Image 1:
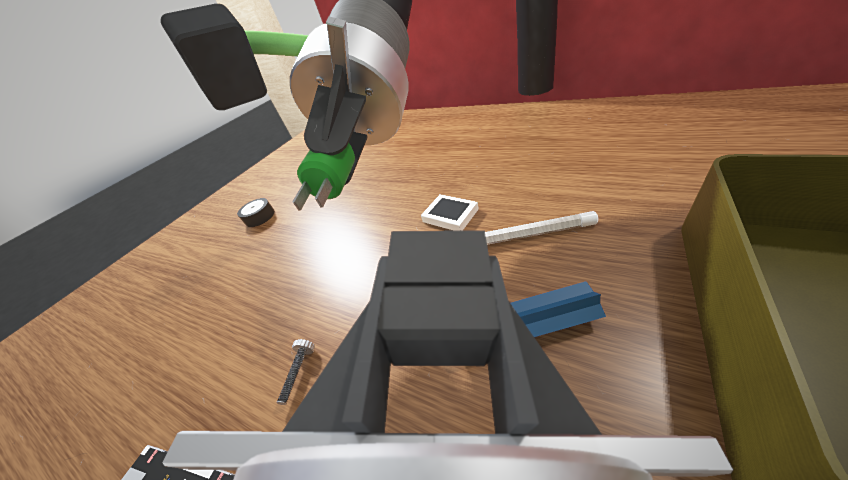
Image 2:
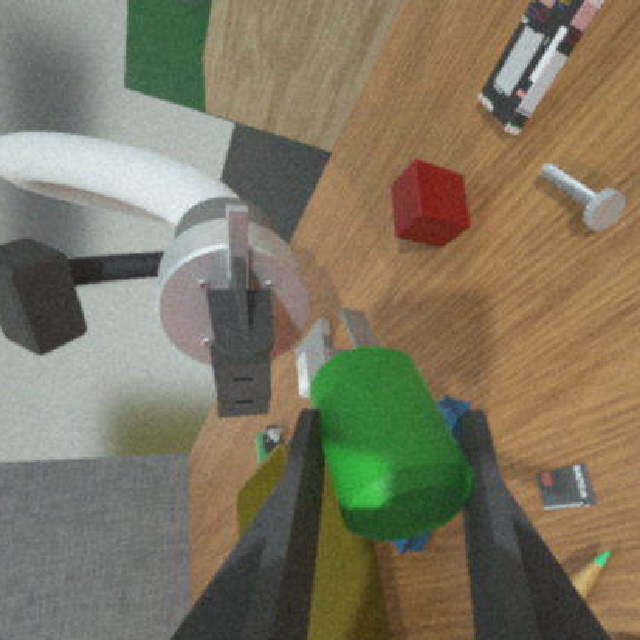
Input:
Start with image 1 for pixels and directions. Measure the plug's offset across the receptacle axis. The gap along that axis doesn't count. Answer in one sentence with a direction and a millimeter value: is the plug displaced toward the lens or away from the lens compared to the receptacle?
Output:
It is displaced 43.6 mm away from the lens.
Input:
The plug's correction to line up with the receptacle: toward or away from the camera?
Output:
Toward
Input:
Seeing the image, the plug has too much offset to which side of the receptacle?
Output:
The left
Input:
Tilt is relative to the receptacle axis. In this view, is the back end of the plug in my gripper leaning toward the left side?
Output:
No
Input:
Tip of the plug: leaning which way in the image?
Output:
Left
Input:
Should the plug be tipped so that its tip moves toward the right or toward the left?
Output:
Its tip should move toward the right.
